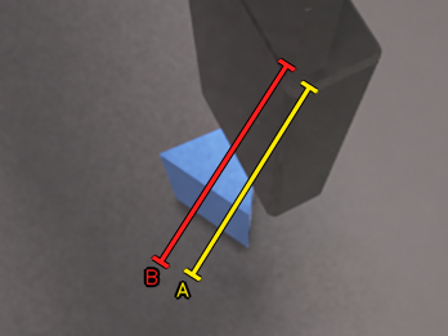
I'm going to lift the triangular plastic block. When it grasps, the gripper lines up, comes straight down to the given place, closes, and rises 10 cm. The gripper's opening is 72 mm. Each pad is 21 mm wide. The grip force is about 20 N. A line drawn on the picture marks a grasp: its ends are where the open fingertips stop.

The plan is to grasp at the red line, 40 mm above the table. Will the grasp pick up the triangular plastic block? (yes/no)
yes
